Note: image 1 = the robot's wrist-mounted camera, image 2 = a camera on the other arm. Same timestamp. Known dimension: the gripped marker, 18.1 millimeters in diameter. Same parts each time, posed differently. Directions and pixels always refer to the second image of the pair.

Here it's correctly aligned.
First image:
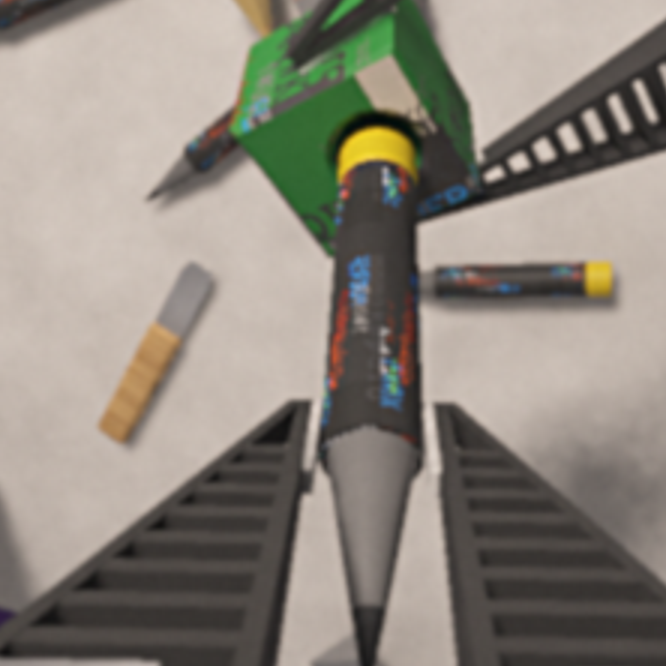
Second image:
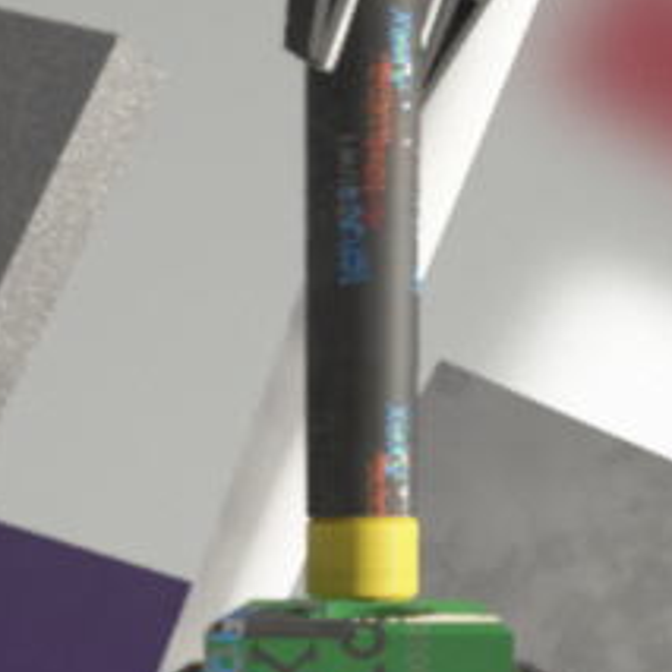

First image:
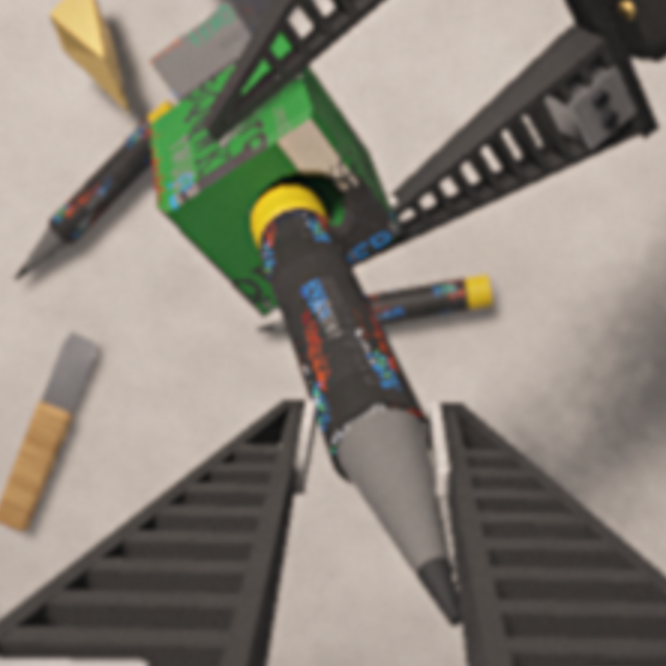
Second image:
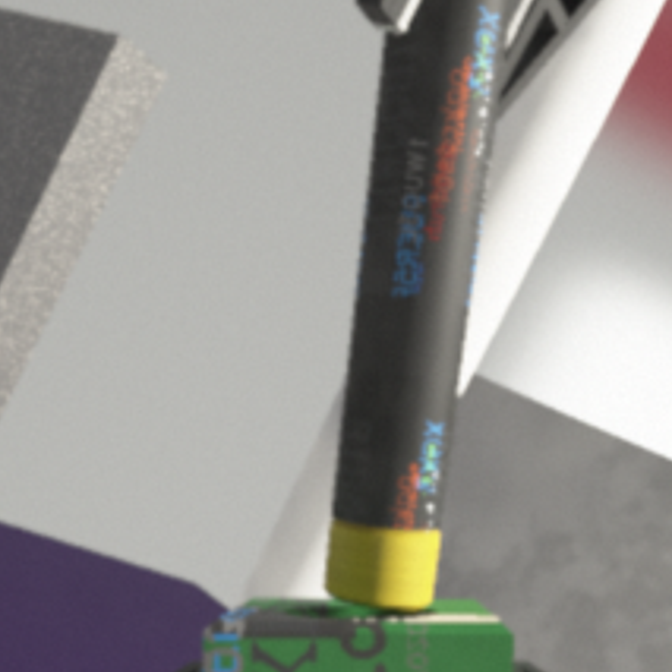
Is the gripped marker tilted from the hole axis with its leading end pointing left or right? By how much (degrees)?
left, 6°
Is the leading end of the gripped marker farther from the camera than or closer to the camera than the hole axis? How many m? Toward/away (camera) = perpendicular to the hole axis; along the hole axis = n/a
farther, 0.0040 m
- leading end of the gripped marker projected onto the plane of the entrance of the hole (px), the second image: x=375, y=609

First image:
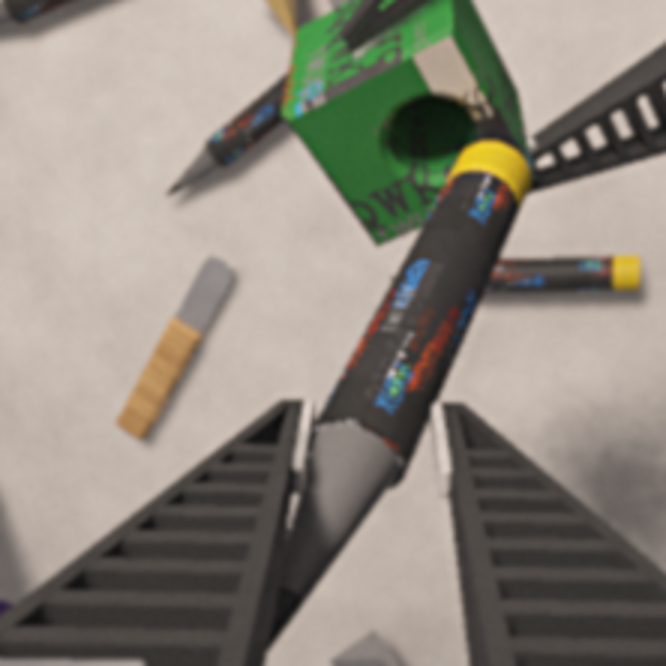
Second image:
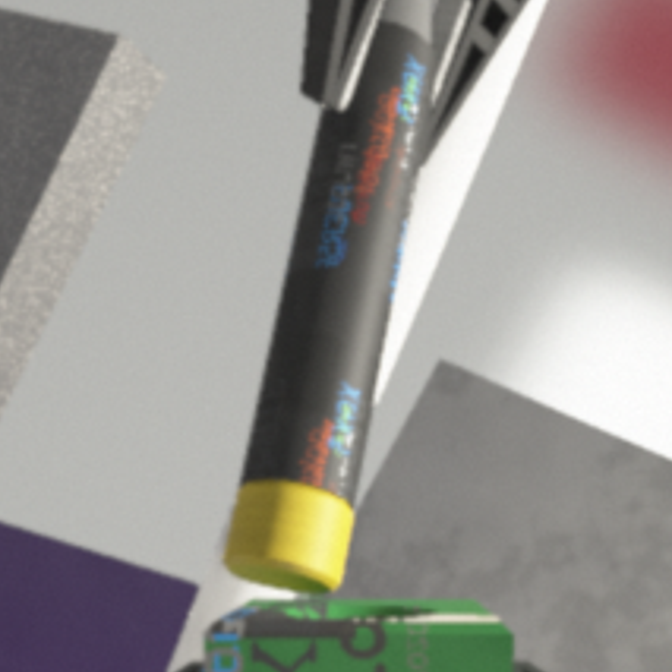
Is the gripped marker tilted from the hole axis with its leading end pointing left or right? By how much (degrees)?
left, 11°
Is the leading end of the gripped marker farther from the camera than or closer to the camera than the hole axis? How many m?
closer, 0.0092 m
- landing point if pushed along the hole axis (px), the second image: x=279, y=617

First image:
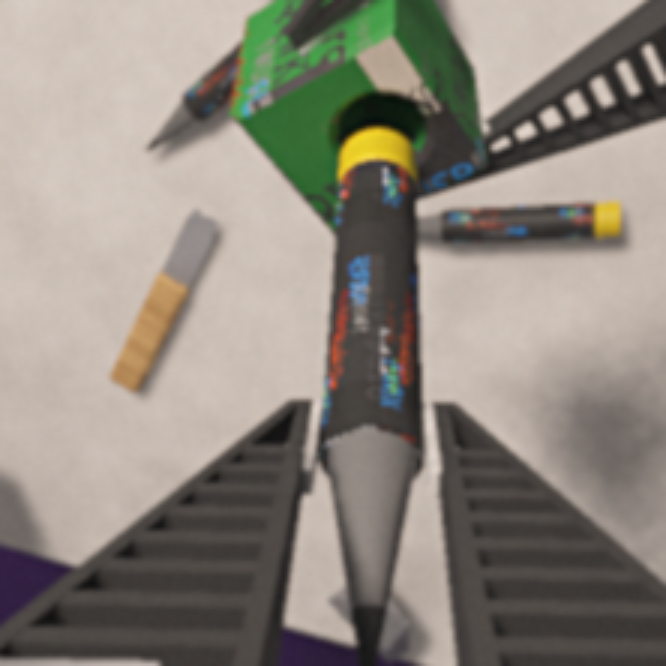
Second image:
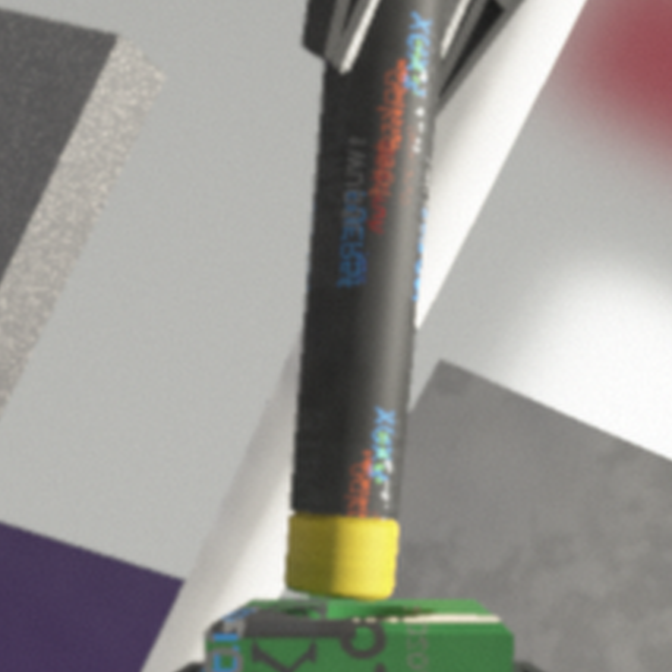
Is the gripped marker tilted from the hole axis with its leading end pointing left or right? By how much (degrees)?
left, 5°
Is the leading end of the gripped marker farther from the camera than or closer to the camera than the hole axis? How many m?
farther, 0.0037 m
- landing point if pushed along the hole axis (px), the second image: x=336, y=609

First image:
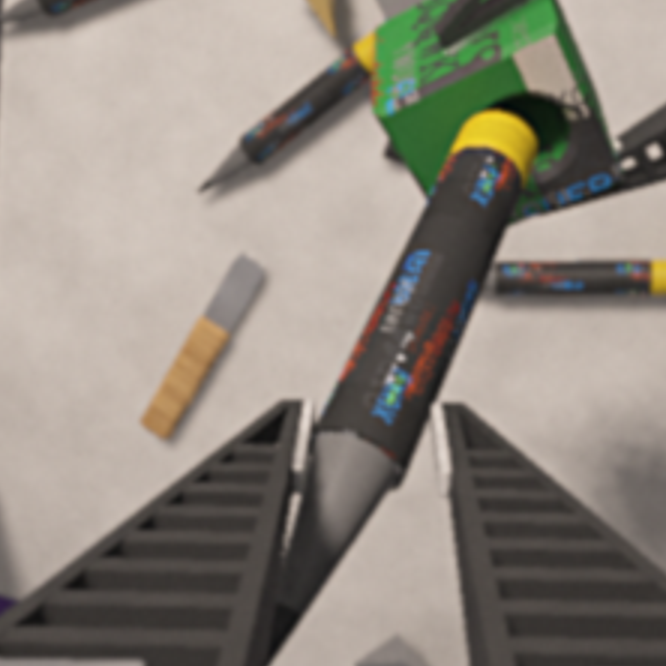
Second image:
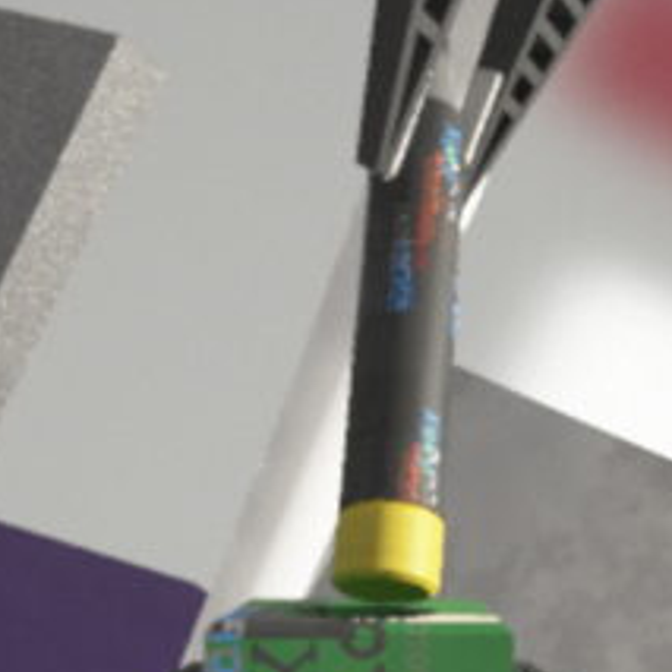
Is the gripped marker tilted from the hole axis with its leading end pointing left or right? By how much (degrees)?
left, 4°
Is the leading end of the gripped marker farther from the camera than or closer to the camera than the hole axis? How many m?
farther, 0.0049 m
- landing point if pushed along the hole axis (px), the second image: x=383, y=609

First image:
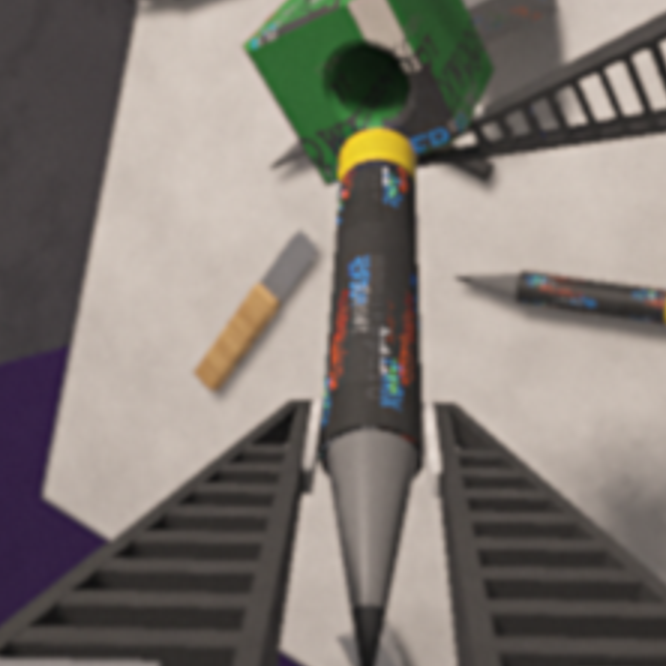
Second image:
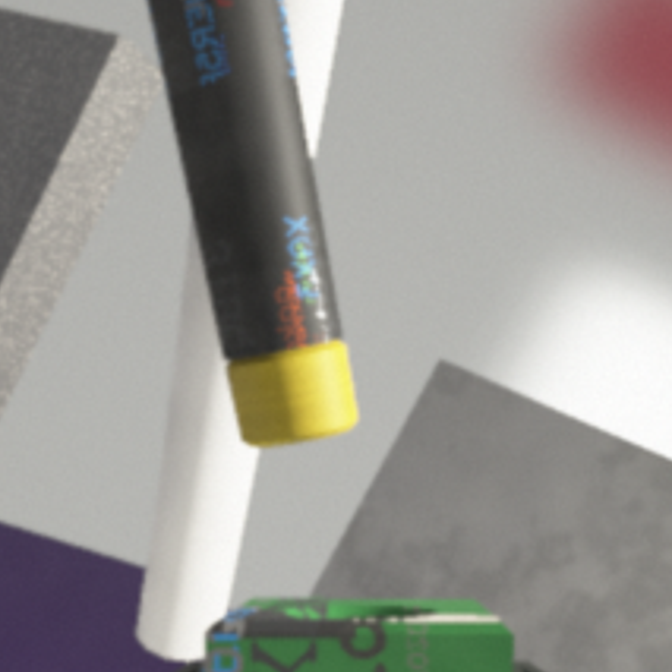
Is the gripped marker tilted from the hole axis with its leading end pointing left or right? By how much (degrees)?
right, 11°
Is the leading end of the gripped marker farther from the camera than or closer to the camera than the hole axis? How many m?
closer, 0.0068 m
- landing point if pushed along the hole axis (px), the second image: x=300, y=615
